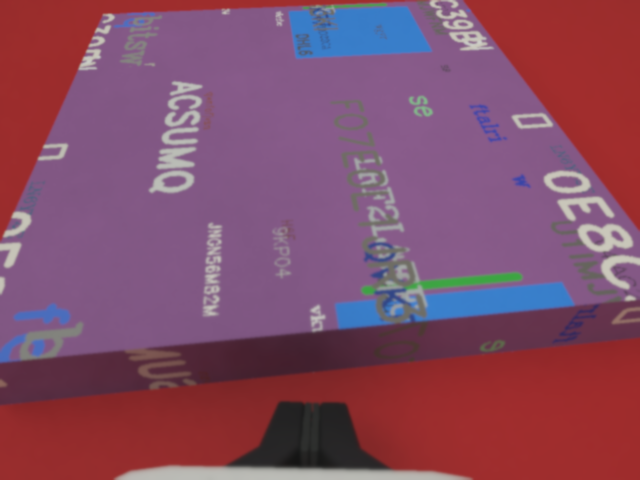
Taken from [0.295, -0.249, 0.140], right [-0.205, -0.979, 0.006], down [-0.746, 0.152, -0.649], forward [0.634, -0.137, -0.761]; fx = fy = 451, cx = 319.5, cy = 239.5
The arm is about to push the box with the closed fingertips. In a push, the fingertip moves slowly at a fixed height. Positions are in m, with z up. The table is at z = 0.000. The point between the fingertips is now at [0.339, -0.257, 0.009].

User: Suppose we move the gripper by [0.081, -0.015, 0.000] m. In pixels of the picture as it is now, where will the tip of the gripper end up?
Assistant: [310, 209]

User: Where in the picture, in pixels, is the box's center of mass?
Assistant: [305, 136]

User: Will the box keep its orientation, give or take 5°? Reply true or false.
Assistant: true
